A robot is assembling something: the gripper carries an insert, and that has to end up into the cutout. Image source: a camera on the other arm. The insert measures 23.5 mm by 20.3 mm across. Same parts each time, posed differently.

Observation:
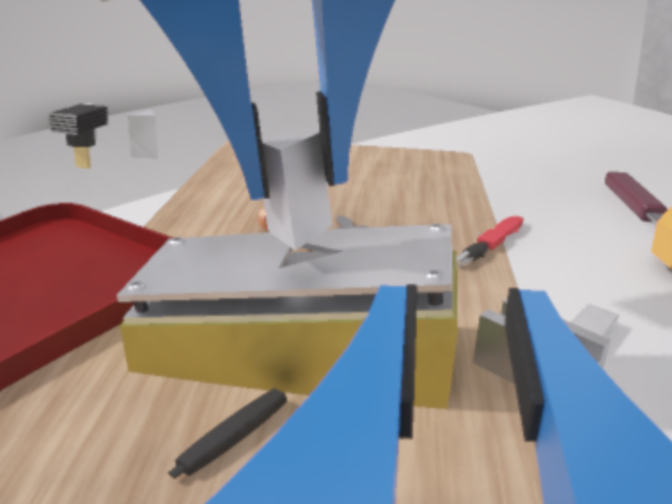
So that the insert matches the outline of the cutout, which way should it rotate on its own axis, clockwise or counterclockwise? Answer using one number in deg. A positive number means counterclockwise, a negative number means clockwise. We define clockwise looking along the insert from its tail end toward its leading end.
-38

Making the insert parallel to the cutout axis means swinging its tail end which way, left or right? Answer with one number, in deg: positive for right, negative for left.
0

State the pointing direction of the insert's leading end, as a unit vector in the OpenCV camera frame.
[0.08, 0.89, 0.45]

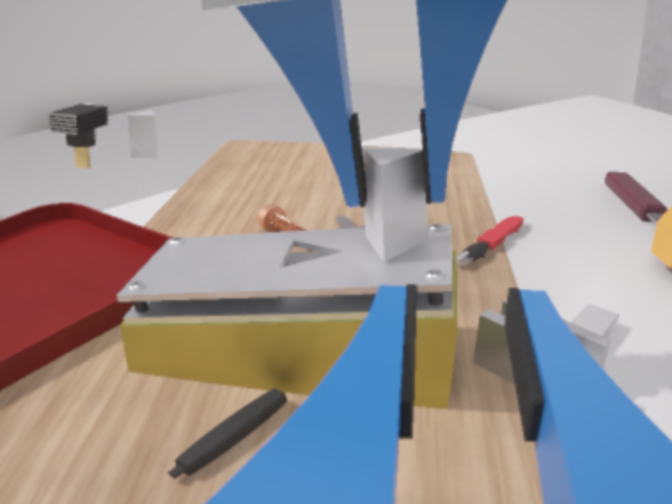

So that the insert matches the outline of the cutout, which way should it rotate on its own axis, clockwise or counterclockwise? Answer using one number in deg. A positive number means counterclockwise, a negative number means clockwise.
-22

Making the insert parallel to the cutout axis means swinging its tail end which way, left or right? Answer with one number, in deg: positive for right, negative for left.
-3

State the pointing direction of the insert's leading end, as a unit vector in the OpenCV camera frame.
[0.03, 0.88, 0.48]

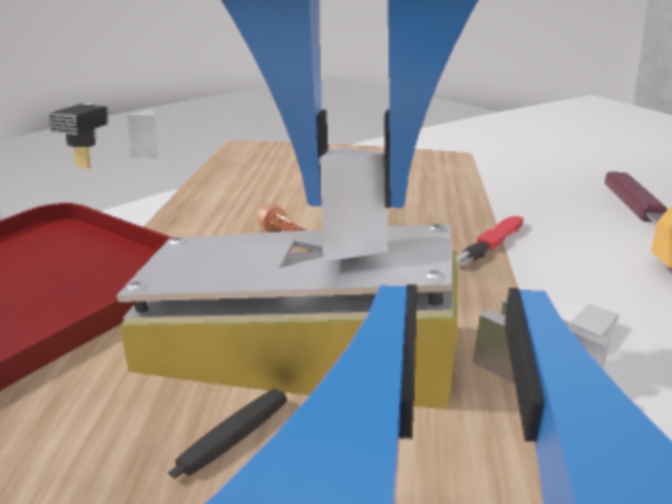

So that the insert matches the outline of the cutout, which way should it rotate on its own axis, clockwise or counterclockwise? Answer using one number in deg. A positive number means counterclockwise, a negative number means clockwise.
0

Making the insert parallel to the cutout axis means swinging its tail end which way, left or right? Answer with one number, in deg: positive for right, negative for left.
-5

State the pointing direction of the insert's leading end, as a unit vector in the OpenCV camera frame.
[0.00, 0.93, 0.36]

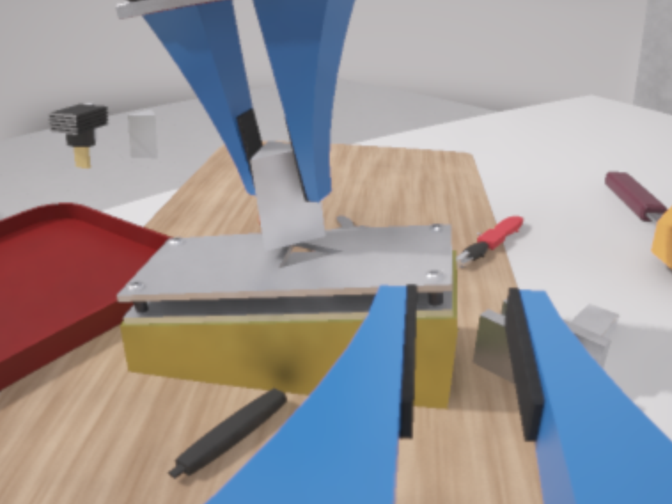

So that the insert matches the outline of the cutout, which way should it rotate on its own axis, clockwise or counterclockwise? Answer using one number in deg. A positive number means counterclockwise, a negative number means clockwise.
0

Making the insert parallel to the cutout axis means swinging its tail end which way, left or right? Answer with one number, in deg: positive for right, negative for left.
-1

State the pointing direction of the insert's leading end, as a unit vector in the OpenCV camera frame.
[0.07, 0.87, 0.48]

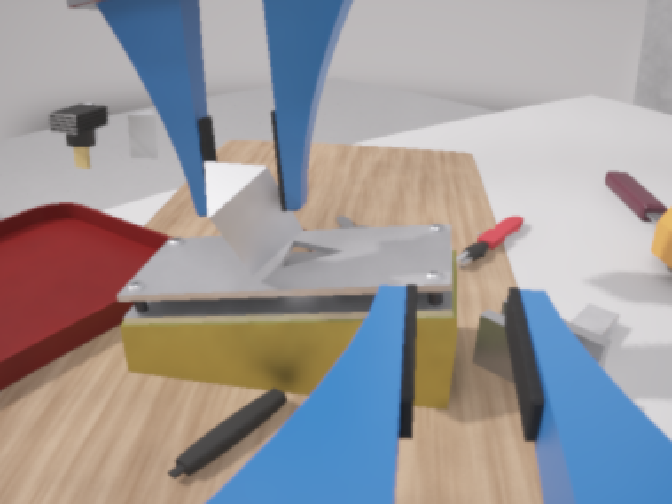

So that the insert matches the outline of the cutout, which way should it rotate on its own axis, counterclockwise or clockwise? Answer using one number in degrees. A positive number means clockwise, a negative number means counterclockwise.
13

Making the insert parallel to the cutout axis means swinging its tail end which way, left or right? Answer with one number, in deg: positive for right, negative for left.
15

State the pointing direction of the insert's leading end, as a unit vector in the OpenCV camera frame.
[0.21, 0.48, 0.85]
